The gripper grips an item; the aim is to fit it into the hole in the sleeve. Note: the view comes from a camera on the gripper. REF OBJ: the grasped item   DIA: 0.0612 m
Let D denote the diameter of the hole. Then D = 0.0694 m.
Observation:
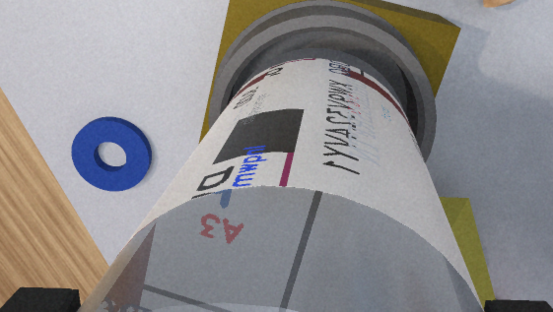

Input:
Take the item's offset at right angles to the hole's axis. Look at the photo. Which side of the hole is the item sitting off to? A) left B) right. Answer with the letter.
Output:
A
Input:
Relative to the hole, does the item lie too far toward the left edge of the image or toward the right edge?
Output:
It lies too far toward the left edge.
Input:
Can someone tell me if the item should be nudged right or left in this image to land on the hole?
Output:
It should be nudged right.
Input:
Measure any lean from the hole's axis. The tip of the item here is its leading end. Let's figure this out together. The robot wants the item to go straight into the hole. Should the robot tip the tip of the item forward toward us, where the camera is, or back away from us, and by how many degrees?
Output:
Forward toward us, 3.3 degrees.
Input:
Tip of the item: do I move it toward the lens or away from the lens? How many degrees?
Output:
Toward the lens, 3.3°
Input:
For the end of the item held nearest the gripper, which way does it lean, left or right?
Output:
left
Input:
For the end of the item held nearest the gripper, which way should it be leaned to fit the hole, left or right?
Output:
right
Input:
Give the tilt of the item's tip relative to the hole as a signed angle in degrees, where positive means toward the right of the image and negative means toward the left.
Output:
+4.9°
